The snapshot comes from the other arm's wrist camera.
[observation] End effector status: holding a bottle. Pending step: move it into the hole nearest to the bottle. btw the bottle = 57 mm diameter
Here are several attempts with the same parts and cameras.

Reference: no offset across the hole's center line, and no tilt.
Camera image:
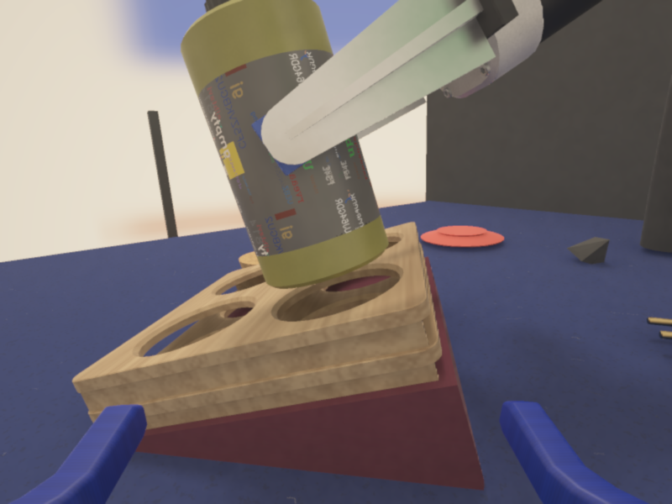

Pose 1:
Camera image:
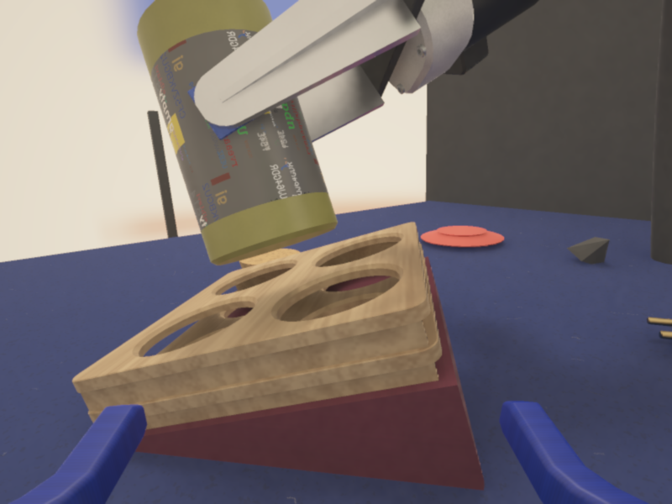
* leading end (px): (277, 246)
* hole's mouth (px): (336, 288)

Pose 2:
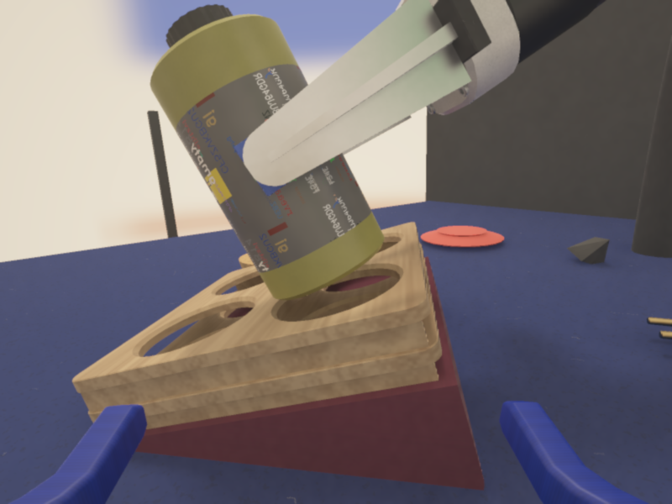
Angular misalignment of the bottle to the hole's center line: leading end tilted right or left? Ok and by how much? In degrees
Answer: right, 10°
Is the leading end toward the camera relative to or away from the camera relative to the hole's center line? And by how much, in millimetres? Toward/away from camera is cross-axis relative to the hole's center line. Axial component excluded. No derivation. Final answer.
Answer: away, 3 mm
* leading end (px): (329, 268)
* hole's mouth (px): (336, 288)

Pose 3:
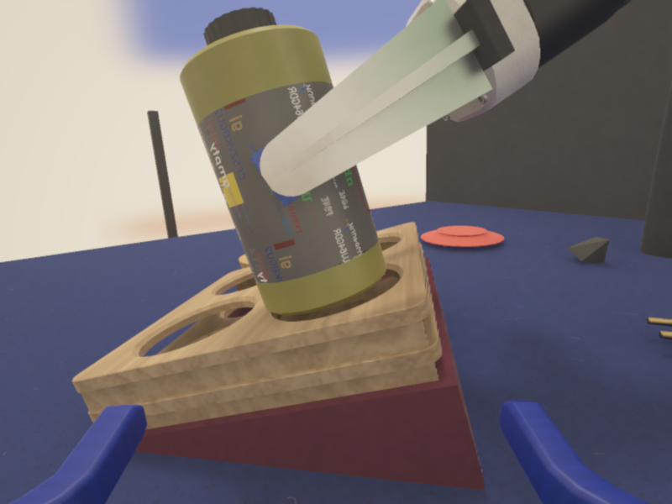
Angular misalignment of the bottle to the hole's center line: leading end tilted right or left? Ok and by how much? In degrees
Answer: 0°
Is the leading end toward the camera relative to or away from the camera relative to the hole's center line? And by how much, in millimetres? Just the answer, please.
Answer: 0 mm
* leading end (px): (326, 287)
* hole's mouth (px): (336, 288)

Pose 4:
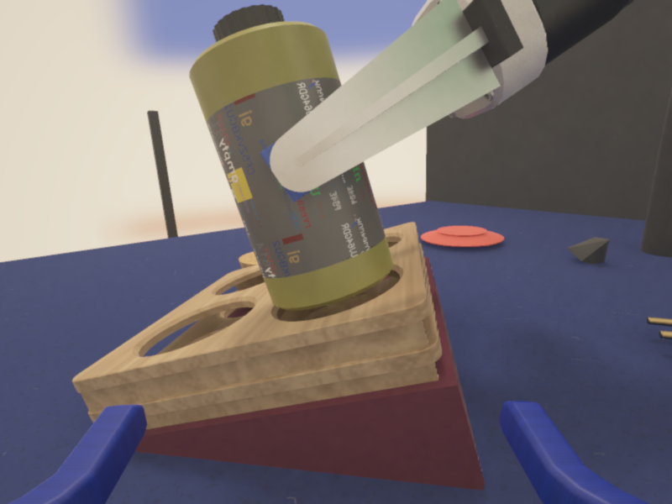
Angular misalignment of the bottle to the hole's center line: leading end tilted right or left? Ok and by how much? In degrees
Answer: 0°
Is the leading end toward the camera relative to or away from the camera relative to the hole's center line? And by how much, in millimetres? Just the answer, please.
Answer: 0 mm
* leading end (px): (333, 283)
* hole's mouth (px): (336, 288)

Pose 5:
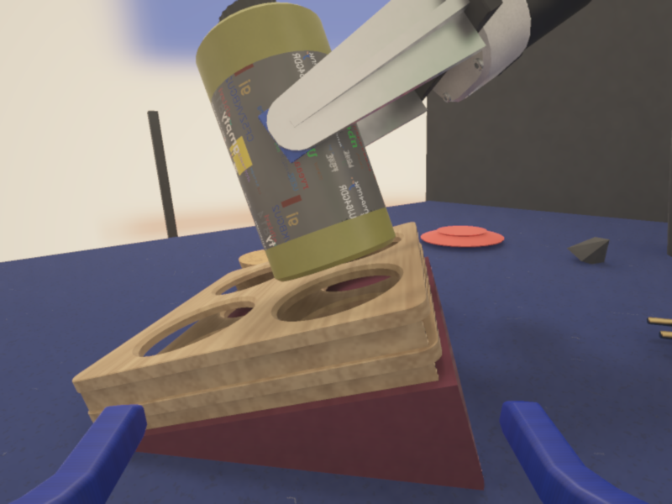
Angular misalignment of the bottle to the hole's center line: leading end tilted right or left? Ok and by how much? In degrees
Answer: right, 2°
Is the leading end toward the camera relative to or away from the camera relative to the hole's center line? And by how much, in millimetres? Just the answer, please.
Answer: 0 mm
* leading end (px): (336, 260)
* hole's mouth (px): (336, 288)

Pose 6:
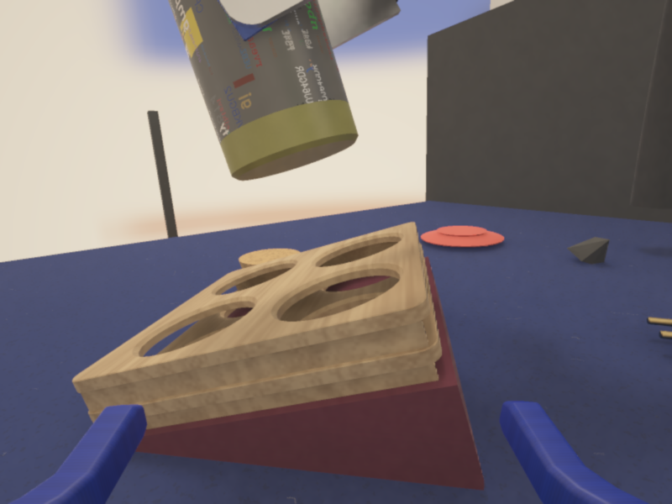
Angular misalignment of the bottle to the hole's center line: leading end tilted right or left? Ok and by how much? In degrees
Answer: 0°
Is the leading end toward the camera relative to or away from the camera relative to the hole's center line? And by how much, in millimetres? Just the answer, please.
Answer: away, 3 mm
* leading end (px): (297, 161)
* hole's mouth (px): (336, 288)

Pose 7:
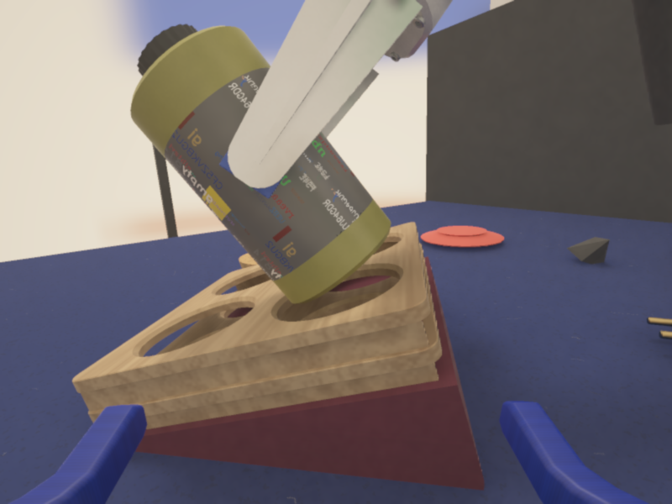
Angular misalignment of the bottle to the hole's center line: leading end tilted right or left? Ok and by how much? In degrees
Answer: right, 21°
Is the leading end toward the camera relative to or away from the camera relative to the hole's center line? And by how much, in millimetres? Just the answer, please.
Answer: away, 1 mm
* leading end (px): (342, 263)
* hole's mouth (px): (336, 288)
